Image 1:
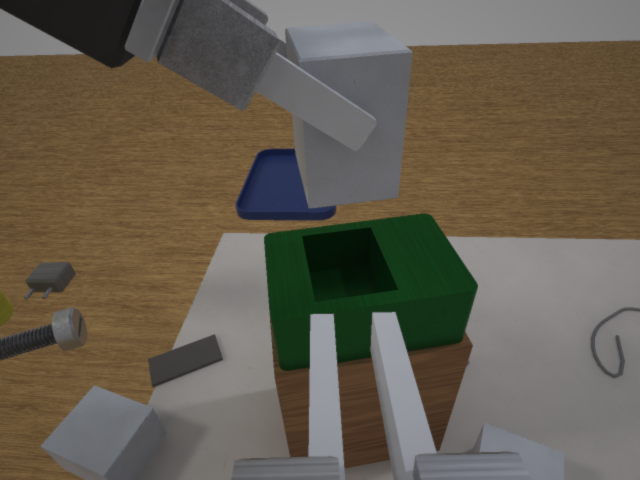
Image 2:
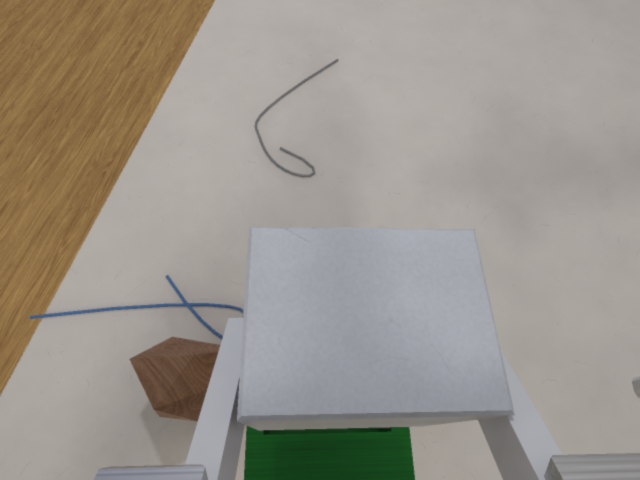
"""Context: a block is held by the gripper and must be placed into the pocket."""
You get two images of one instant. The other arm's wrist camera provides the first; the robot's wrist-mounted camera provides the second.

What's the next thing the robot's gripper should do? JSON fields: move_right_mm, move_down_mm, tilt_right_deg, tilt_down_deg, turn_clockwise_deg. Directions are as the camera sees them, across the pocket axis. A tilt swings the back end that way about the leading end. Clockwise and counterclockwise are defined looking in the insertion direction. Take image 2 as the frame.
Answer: {"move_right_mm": 0.0, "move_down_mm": -1.8, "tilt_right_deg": -1, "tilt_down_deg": 0, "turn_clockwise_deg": 0}
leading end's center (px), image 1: (342, 175)
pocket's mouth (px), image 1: (345, 260)
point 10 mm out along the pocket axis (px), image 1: (345, 246)
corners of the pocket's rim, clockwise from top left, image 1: (301, 236), (370, 227), (398, 289), (315, 302)
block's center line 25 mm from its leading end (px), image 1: (341, 121)
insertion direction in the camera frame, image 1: [0.04, 0.78, 0.62]
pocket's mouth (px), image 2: (326, 380)
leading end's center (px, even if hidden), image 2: (338, 363)
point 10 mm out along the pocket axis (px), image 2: (328, 377)
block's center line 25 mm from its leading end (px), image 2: (349, 346)
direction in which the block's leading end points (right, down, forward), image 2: [-0.07, 0.45, 0.89]
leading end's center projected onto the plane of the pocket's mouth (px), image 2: (326, 384)
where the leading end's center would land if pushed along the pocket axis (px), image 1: (342, 261)
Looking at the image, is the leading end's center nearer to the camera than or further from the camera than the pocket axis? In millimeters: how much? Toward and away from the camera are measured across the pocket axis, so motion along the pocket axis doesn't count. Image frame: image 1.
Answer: 0.3 mm nearer
